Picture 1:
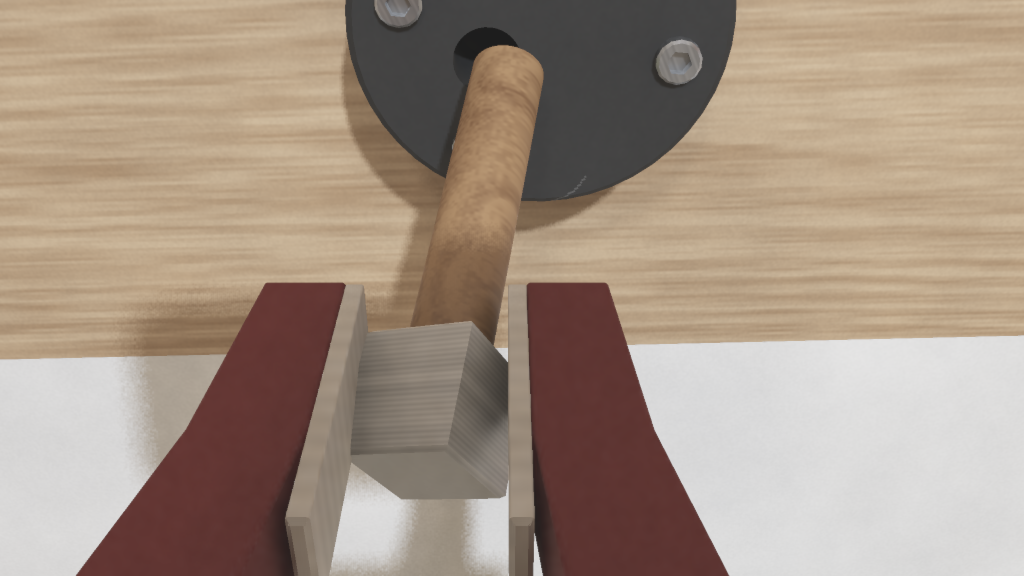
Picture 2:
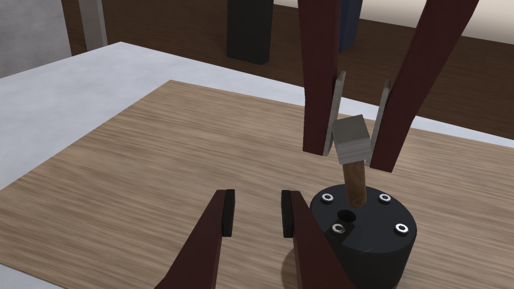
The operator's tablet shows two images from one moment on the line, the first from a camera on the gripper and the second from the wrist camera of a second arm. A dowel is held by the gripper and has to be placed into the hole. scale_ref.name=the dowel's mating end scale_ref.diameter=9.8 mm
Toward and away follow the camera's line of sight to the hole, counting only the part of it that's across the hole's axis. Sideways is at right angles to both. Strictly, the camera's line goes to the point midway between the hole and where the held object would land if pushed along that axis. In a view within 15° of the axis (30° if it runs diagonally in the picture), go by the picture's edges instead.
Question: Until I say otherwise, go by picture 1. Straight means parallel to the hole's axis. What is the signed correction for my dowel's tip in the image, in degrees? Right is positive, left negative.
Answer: -8°

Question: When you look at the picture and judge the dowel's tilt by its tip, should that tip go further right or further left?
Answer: The tip should go further left.

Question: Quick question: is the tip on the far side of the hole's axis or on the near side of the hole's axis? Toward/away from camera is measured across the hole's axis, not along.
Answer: Near side

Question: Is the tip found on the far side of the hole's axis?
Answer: No

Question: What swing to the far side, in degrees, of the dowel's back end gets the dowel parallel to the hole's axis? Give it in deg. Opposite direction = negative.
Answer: -26

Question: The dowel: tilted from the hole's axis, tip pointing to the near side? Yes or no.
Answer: Yes
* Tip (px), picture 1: [508, 72]
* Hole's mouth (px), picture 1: [487, 61]
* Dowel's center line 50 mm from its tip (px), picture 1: [437, 402]
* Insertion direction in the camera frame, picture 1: [0.00, -0.53, 0.84]
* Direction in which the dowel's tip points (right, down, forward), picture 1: [0.16, -0.84, 0.52]
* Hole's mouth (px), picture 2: [346, 215]
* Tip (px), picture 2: [356, 199]
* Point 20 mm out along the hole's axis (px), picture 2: [353, 185]
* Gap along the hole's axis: 10.6 mm
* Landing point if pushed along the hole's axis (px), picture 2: [352, 215]
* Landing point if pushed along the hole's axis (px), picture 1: [508, 46]

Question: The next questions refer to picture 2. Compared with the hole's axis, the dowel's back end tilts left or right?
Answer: Left
